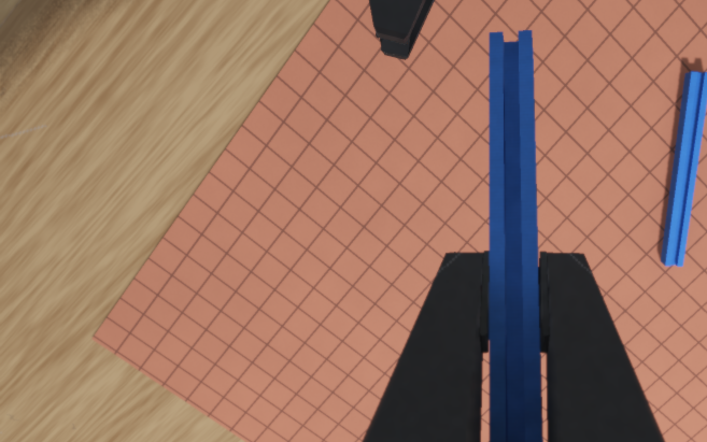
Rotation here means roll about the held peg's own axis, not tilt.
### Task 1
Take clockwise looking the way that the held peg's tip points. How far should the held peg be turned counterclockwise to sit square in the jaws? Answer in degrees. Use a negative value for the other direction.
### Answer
-4.2
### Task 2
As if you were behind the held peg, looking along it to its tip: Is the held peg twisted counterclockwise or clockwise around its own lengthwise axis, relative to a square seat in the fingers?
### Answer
counterclockwise
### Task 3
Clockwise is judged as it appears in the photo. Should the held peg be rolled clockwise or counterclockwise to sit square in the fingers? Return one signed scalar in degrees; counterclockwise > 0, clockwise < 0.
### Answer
-4.2
